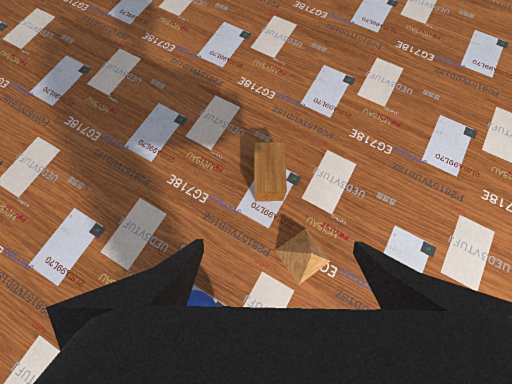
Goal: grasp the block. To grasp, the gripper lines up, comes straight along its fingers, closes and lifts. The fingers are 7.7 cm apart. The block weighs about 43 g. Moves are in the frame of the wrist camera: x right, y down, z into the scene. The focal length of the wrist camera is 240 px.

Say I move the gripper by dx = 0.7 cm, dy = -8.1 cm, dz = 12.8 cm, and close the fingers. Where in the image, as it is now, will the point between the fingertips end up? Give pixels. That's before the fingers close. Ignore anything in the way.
(273, 141)

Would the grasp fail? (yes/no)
yes

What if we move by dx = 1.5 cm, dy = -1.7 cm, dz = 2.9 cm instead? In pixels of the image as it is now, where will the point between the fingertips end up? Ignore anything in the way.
(298, 209)

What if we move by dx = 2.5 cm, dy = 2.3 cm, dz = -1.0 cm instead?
(333, 298)
